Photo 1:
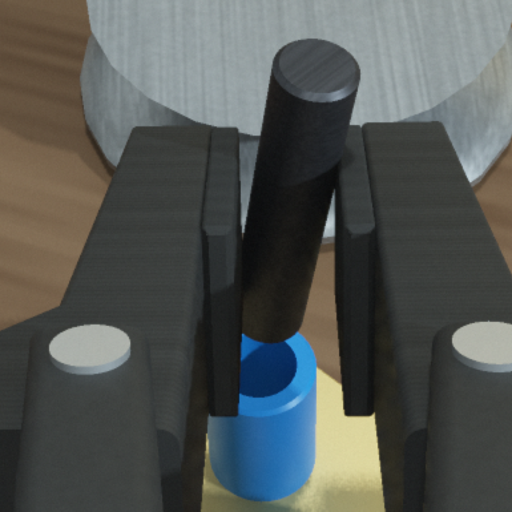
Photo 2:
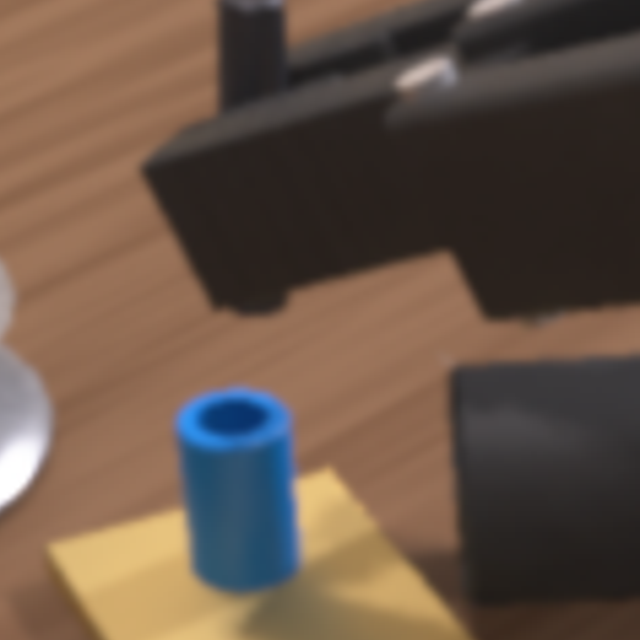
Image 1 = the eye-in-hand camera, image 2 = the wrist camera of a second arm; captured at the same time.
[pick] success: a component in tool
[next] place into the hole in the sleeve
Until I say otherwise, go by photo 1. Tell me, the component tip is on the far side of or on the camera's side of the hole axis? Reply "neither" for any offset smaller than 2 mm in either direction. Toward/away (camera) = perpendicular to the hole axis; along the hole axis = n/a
camera's side

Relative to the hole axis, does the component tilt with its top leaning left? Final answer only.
no

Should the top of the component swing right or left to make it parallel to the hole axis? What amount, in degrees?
8° left

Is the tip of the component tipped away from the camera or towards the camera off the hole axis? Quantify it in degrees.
1° away

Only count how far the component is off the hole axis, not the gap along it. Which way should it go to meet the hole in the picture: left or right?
Left

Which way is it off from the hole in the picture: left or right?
Right

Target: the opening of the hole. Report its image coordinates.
[258, 364]

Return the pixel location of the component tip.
[266, 315]

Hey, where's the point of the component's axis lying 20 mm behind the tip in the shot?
[296, 170]

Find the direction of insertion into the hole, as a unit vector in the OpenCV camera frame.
[0.06, 0.67, 0.74]

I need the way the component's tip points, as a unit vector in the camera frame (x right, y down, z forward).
[-0.08, 0.66, 0.75]

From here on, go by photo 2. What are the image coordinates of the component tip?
[255, 307]

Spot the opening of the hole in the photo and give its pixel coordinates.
[232, 417]

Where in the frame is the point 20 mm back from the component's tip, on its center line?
[252, 111]

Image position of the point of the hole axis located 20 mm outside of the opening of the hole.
[214, 238]

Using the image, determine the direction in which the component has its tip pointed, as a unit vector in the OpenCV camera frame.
[0.05, 0.95, 0.30]

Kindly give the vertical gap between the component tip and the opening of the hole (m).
0.0125

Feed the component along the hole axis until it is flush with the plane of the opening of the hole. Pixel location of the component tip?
[265, 417]

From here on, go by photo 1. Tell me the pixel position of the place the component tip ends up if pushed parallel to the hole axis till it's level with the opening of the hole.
[269, 391]

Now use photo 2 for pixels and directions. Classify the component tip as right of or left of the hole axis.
right

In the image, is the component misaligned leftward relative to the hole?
No
